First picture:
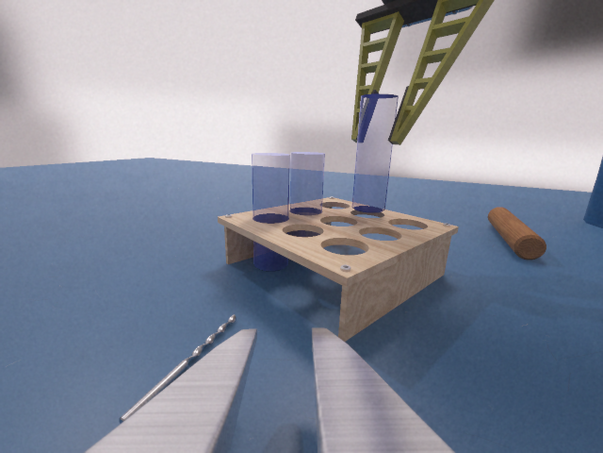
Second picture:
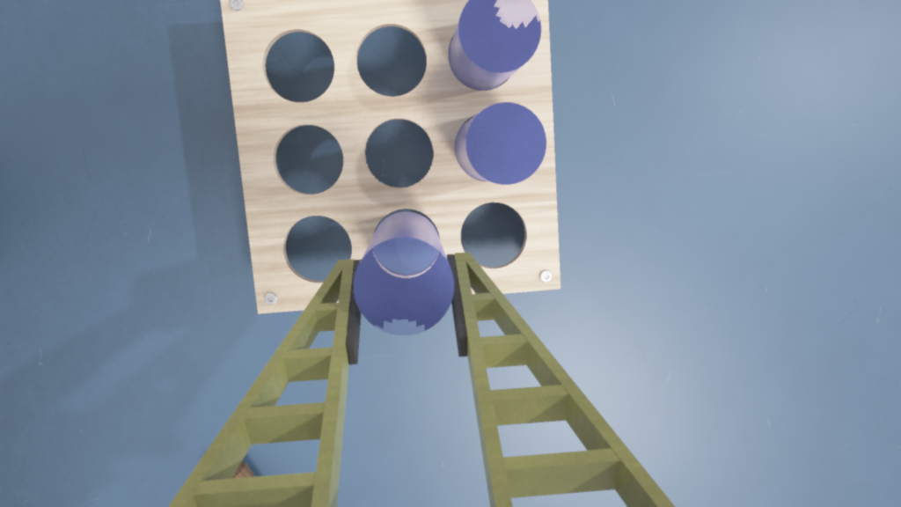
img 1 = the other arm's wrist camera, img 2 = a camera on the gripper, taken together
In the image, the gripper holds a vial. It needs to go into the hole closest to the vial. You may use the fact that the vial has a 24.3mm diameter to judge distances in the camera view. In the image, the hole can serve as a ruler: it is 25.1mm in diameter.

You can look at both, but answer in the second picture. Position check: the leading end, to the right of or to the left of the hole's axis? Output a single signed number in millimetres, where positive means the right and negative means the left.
-0.1
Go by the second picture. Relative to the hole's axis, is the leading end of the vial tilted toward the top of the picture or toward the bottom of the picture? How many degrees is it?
0 degrees
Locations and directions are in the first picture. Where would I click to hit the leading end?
(368, 209)
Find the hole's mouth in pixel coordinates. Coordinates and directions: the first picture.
(367, 213)
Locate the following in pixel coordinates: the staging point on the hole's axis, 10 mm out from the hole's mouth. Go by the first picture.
(368, 200)
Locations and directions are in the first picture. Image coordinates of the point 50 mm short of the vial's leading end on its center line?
(375, 139)
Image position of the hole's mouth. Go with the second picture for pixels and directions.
(406, 242)
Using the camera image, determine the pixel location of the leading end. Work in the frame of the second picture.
(406, 244)
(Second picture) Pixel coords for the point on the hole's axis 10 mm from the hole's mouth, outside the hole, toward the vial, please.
(406, 246)
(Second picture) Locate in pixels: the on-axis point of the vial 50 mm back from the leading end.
(405, 267)
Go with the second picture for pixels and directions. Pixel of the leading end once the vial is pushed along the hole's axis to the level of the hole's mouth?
(406, 243)
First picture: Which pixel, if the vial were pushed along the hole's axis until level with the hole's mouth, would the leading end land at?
(367, 213)
